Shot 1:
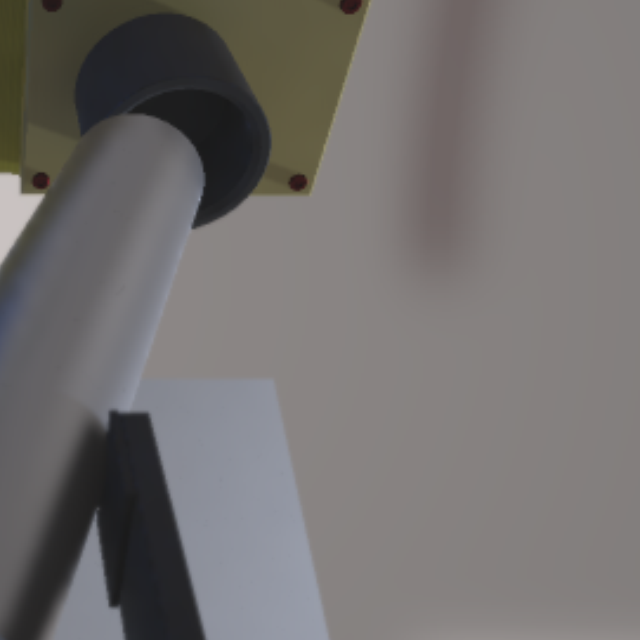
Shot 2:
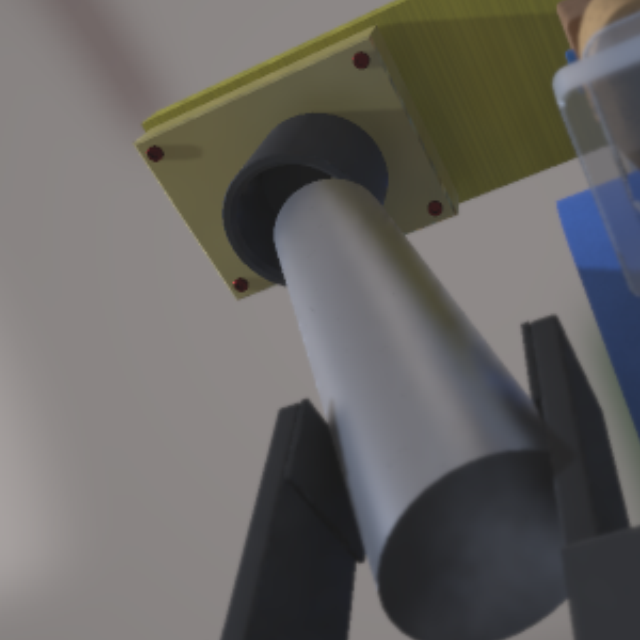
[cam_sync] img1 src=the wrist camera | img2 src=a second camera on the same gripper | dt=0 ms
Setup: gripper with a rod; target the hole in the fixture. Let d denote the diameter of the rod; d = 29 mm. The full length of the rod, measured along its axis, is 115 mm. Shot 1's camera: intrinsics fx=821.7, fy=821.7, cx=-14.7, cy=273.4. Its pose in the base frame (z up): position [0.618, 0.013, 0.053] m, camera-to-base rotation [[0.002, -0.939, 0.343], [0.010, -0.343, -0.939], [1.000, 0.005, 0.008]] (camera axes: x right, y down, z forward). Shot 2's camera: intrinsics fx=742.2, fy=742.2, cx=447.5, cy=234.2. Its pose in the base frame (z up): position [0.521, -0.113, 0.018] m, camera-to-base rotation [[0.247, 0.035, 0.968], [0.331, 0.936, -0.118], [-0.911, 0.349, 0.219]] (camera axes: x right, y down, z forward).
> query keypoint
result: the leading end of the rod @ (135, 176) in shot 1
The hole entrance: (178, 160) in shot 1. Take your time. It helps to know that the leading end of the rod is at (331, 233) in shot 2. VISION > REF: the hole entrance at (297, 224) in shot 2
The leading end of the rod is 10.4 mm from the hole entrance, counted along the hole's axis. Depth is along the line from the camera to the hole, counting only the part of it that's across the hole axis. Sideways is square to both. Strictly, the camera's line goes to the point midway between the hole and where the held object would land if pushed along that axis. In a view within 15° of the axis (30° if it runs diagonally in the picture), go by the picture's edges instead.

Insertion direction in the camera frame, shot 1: [0.00, -0.63, 0.78]
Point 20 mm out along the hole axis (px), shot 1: (196, 210)

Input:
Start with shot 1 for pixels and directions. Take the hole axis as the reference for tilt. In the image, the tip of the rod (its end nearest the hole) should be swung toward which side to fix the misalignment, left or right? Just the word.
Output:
left
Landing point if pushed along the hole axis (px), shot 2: (338, 215)

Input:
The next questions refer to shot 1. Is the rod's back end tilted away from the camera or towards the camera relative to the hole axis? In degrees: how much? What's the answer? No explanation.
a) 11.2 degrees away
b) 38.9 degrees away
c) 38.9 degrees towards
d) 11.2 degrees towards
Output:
d

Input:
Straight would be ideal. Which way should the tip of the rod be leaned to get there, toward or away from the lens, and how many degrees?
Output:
Toward the lens, 11.2°
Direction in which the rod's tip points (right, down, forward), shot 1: [0.36, -0.55, 0.76]

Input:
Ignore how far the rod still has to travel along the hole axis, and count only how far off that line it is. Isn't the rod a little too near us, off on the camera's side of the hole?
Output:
Yes

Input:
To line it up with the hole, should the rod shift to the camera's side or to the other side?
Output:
the other side
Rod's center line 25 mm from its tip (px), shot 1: (107, 235)
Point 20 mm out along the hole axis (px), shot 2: (279, 259)
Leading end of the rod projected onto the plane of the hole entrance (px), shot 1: (129, 151)
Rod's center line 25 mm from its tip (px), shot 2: (350, 269)
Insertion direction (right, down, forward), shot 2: [0.04, -0.45, 0.89]
